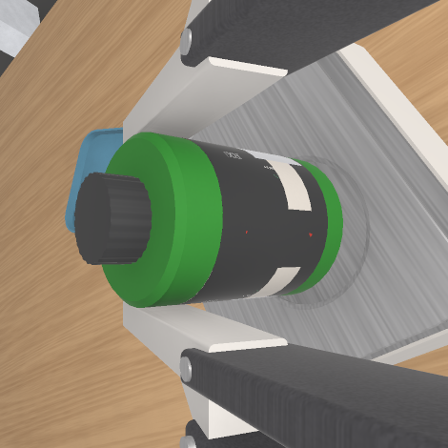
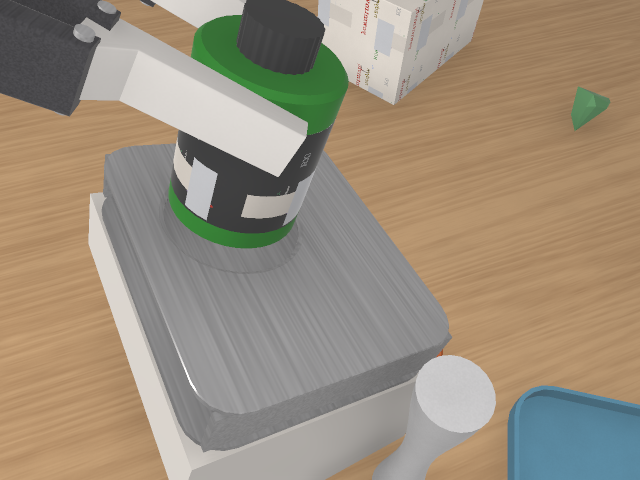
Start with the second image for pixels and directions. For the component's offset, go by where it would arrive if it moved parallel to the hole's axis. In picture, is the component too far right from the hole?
No
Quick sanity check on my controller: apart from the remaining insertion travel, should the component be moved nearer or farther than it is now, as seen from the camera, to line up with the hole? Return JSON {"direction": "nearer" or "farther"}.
{"direction": "farther"}
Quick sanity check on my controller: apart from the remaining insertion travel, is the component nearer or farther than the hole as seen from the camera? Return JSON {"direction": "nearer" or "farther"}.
{"direction": "nearer"}
